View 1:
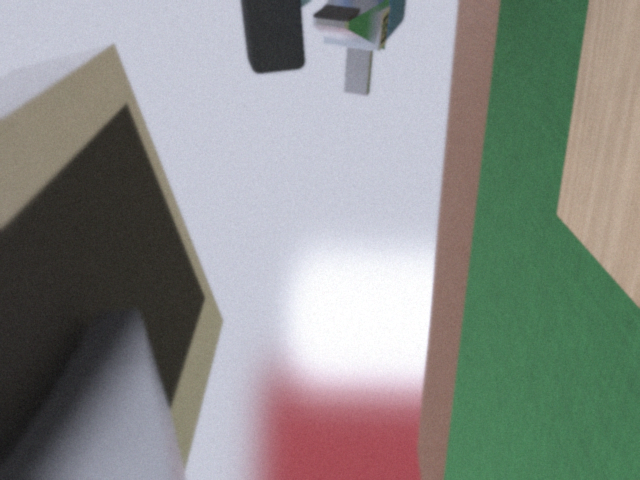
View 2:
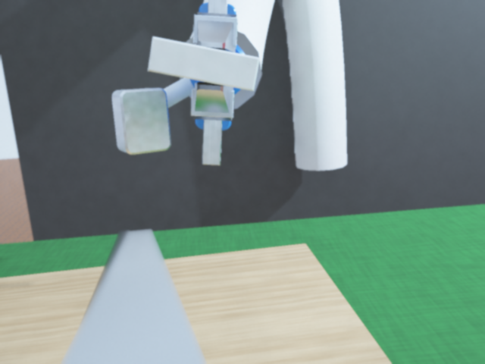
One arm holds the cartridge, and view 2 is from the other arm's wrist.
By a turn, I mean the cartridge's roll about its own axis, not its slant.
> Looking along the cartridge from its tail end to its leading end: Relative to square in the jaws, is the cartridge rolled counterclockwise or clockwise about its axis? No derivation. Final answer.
counterclockwise
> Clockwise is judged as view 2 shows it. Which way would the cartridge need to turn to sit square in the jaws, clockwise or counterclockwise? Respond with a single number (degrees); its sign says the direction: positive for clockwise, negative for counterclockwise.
-7
